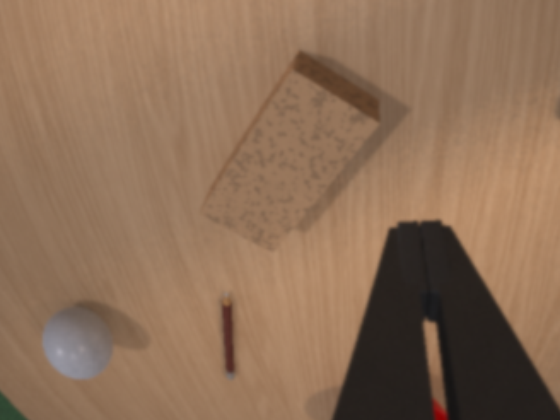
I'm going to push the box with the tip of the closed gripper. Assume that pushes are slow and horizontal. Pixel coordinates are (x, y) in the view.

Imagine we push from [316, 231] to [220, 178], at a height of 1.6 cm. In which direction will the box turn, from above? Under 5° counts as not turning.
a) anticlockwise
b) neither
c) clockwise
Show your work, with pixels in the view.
In the view, it goes mostly left.
The center of mass is at [283, 159].
The push's line passes below the center of mass.
Pushing left, below the center of mass, turns it clockwise.
Answer: c
